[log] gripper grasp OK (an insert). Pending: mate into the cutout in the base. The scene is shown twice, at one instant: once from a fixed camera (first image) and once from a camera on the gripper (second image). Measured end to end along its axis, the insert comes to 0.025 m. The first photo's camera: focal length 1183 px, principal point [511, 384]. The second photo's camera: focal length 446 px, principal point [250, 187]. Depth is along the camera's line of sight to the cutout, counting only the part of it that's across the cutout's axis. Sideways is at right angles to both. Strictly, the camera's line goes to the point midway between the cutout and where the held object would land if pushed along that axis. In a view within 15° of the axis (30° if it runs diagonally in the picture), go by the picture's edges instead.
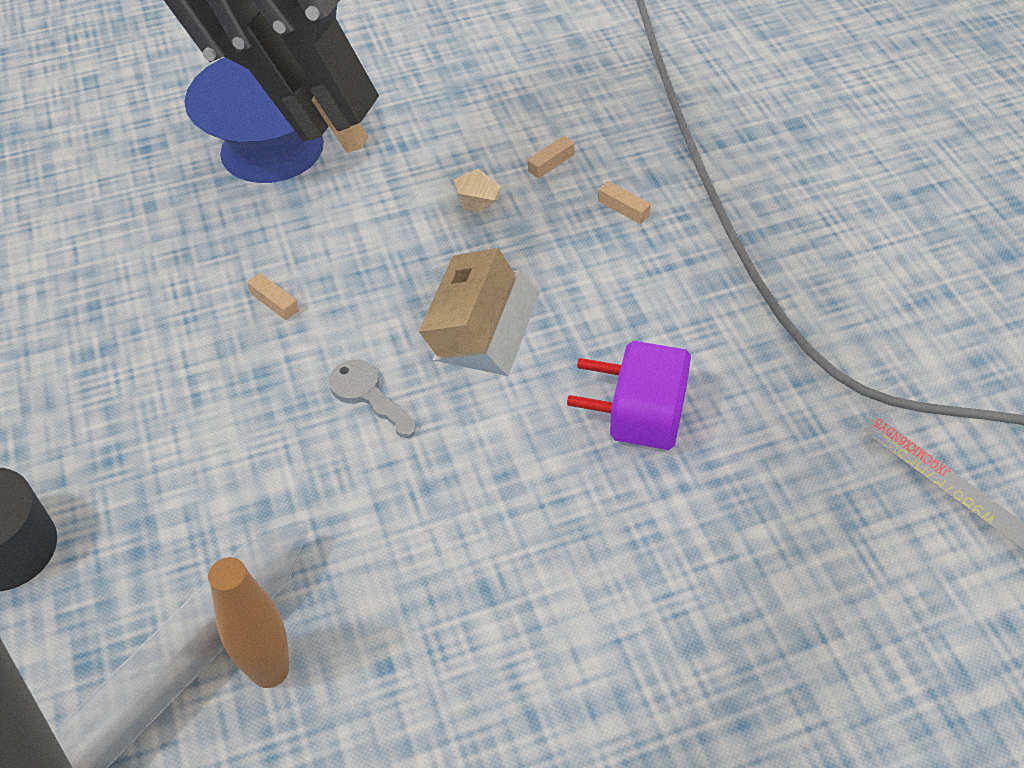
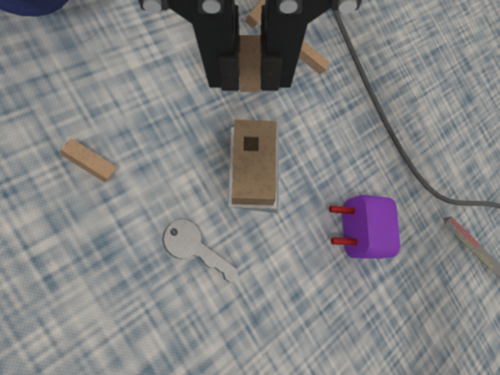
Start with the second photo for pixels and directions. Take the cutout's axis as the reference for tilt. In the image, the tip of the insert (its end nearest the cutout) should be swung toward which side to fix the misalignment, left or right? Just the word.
left
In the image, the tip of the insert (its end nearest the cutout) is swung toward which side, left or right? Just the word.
right
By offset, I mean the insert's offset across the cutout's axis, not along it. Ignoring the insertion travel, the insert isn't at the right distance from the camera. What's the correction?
Move it farther from the camera.
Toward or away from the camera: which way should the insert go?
Away from the camera
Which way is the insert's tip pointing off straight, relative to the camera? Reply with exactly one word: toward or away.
toward
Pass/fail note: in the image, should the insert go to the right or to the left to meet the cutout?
To the right
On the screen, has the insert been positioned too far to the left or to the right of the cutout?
It has been positioned too far to the left.
